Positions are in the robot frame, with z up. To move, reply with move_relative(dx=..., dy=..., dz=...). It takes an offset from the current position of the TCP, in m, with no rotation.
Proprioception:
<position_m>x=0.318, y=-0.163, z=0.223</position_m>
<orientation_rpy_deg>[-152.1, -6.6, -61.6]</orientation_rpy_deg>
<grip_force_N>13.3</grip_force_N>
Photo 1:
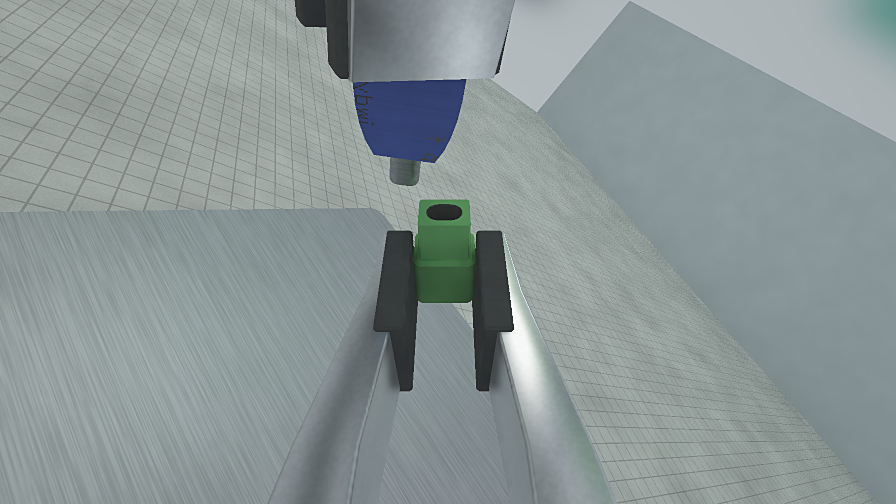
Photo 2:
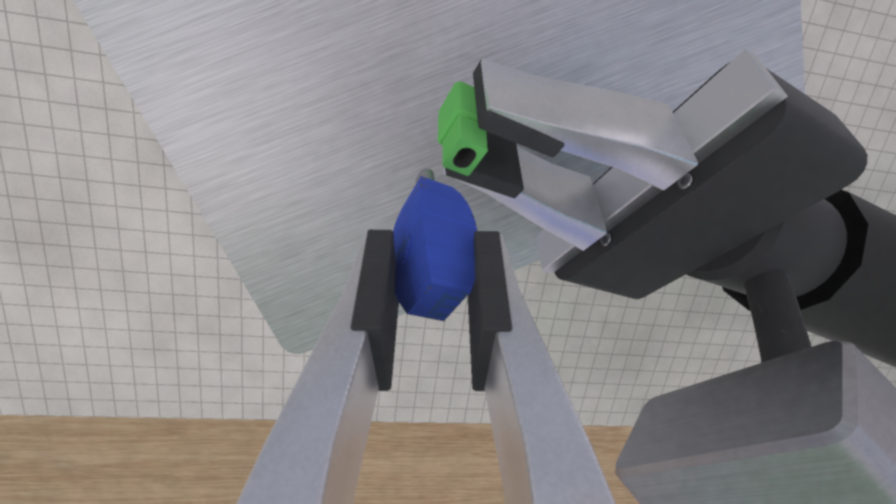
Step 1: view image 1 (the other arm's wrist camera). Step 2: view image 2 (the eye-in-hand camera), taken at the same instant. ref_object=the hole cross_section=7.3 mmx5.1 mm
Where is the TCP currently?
x=0.318, y=-0.163, z=0.223

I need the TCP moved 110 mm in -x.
move_relative(dx=-0.110, dy=0.000, dz=0.000)
